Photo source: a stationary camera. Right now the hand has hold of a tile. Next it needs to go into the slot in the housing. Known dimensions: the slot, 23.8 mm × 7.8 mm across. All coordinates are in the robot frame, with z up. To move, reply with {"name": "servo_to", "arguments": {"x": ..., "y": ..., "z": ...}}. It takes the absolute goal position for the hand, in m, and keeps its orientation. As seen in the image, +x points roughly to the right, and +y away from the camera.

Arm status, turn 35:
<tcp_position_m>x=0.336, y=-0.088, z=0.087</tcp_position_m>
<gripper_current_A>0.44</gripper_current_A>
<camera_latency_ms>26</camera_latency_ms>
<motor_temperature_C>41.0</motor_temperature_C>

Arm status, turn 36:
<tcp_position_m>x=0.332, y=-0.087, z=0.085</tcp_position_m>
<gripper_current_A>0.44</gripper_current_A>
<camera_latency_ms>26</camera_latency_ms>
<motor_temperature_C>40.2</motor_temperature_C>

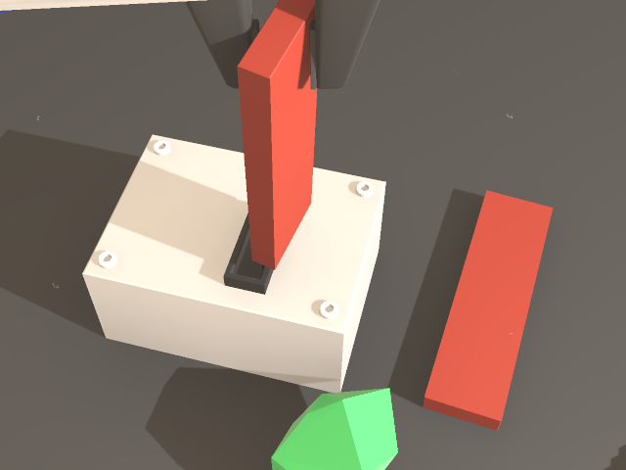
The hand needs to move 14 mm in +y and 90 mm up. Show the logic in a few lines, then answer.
Now at x=0.332, y=-0.087, z=0.085
Move by x=0.000, y=0.014, z=0.090
x: 0.332 + 0.000 = 0.332
y: -0.087 + 0.014 = -0.073
z: 0.085 + 0.090 = 0.175
=> {"name": "servo_to", "arguments": {"x": 0.332, "y": -0.073, "z": 0.175}}

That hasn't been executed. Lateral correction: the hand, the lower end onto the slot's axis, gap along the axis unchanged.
{"name": "servo_to", "arguments": {"x": 0.325, "y": -0.084, "z": 0.085}}

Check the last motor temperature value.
40.2 C
